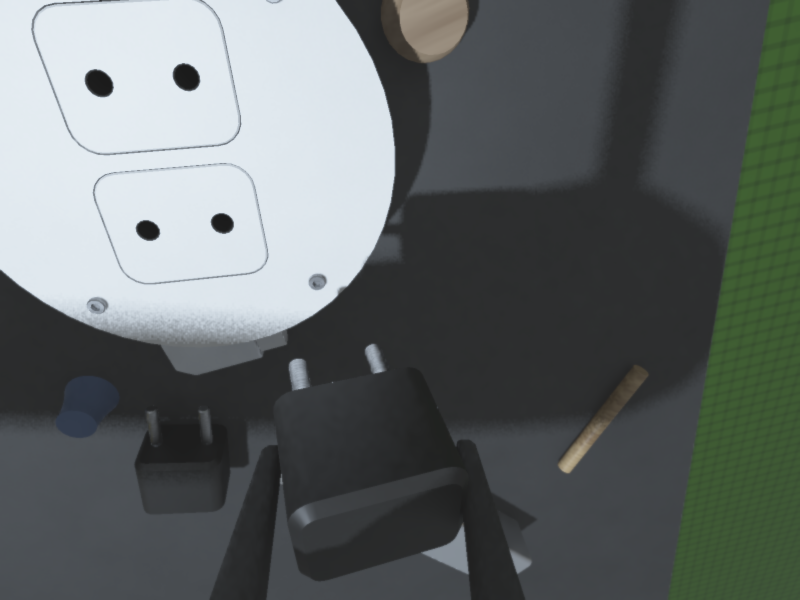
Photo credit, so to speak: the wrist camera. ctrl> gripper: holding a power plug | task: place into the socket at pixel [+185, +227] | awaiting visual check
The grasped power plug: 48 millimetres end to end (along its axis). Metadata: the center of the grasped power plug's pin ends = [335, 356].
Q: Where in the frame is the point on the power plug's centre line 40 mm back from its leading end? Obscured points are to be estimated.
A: [374, 495]
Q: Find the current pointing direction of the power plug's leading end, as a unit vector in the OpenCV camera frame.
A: [-0.28, -0.58, 0.77]
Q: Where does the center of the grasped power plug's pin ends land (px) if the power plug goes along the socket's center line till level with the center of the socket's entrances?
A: [332, 298]
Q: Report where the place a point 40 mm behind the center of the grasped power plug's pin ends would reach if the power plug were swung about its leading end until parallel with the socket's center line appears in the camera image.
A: [342, 489]
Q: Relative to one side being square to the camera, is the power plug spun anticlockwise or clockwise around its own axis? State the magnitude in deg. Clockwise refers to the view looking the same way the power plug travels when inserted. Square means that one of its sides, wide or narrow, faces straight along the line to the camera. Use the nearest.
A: Clockwise, 7°
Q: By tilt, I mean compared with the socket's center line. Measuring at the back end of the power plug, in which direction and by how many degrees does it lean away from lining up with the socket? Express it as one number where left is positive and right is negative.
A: -10°
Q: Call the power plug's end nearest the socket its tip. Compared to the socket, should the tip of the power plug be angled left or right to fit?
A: Right.
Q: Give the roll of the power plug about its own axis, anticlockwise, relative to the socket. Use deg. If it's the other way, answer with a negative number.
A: -1
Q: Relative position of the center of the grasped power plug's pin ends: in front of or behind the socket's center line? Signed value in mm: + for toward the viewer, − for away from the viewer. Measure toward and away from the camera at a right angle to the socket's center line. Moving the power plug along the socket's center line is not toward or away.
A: -13.3
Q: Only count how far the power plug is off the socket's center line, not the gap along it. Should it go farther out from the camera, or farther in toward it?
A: Farther in toward the camera, 13.3 mm.
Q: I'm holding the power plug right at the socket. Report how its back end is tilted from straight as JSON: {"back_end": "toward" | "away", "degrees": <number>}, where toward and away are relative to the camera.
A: {"back_end": "away", "degrees": 2}
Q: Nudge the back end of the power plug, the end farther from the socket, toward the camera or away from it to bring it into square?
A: Toward the camera
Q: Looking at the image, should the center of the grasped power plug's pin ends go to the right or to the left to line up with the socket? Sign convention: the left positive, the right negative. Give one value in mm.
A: 42.3
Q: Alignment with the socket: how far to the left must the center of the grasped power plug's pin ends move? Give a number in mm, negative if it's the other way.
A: 42.3
